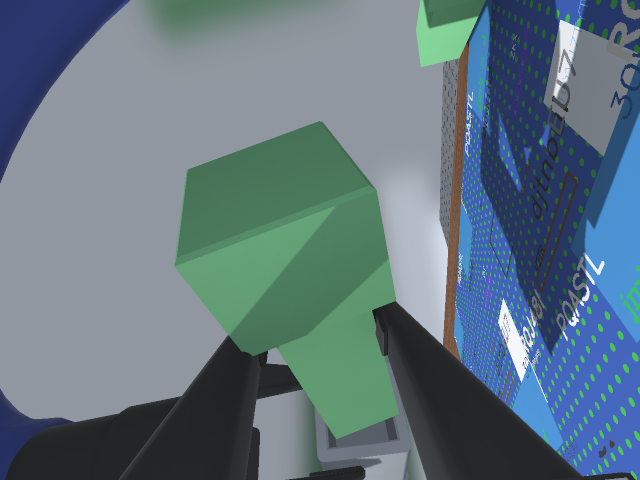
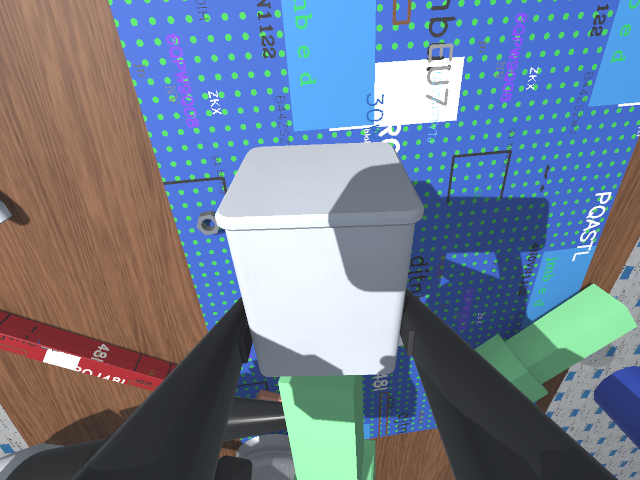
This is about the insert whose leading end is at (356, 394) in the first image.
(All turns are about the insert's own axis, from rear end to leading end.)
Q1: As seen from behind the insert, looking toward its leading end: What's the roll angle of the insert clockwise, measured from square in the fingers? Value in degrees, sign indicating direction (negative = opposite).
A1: -10.7

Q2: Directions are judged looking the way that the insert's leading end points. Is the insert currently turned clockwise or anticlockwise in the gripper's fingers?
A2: anticlockwise

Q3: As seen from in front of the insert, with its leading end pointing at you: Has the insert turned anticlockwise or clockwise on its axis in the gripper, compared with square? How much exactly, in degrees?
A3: clockwise, 10.7°

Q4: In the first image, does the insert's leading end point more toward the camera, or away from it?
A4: away

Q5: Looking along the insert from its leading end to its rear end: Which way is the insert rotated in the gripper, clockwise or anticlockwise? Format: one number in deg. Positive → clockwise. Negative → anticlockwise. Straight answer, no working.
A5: 10.7
